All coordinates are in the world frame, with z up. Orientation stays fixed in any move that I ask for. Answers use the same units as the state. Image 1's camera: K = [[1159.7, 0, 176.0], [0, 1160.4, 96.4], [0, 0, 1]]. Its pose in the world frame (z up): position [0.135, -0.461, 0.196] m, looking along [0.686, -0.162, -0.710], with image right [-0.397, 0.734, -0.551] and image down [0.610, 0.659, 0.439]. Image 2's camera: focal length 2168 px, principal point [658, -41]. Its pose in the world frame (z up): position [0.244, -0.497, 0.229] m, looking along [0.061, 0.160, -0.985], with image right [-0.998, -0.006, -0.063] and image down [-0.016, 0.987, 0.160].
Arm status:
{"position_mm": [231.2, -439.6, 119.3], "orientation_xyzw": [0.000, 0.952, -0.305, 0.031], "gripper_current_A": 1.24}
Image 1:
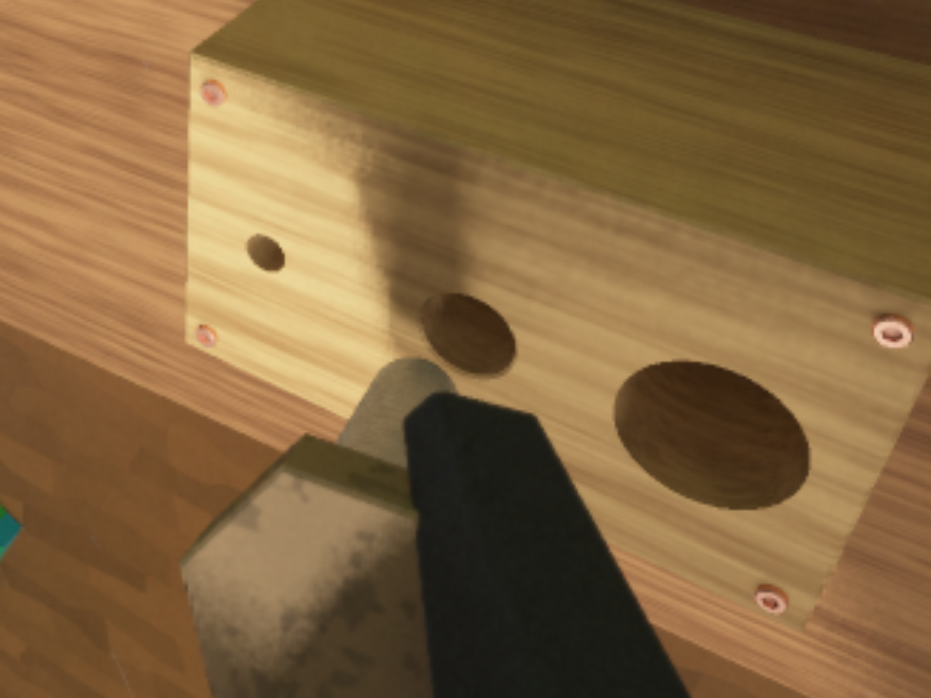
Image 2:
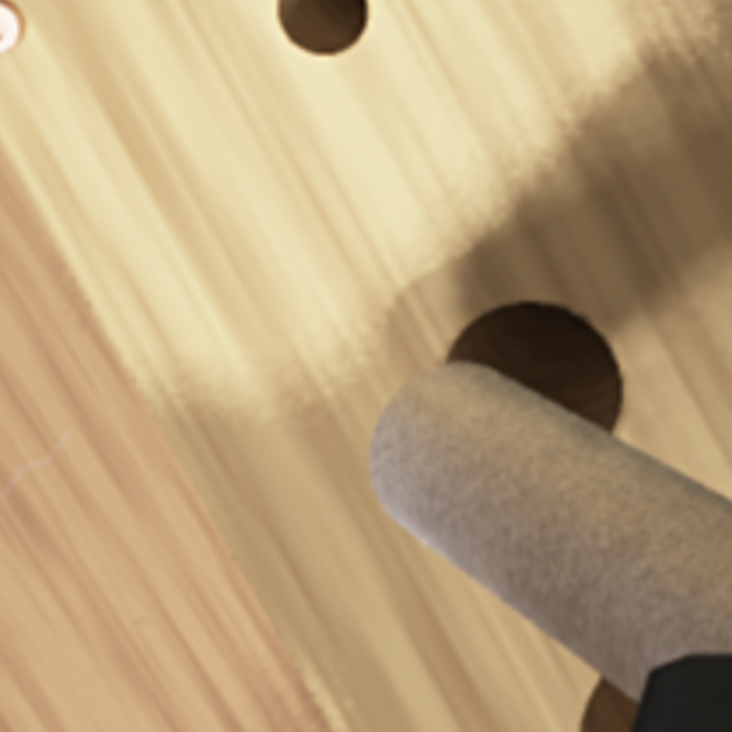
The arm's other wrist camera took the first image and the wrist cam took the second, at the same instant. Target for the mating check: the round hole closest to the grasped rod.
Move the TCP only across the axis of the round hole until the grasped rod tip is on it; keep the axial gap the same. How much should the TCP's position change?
[-5.5, 0.3, 0.0]
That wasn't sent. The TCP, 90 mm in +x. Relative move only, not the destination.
[90.0, 0.0, 0.0]
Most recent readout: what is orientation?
[0.000, 0.952, -0.305, 0.031]
